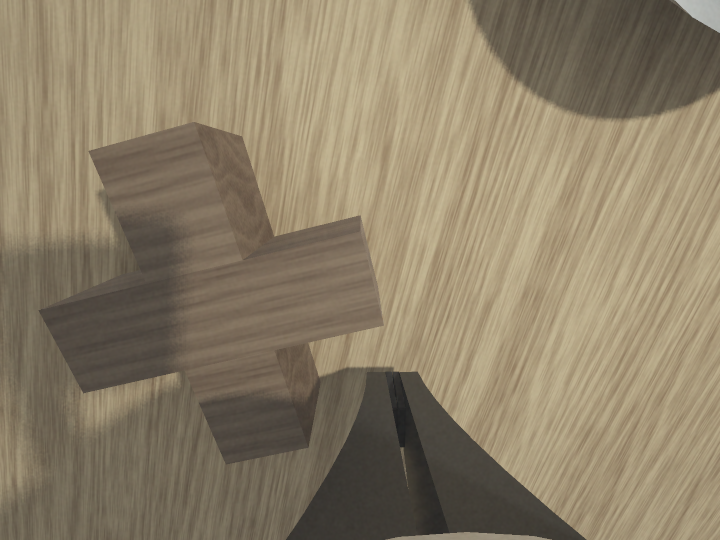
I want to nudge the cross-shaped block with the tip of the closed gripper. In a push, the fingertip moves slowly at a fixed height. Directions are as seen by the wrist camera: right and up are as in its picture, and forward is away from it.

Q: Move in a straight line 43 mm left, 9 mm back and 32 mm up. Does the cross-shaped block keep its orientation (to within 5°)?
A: Yes.

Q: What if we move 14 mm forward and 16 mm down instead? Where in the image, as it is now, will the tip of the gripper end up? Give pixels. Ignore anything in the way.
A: (388, 416)
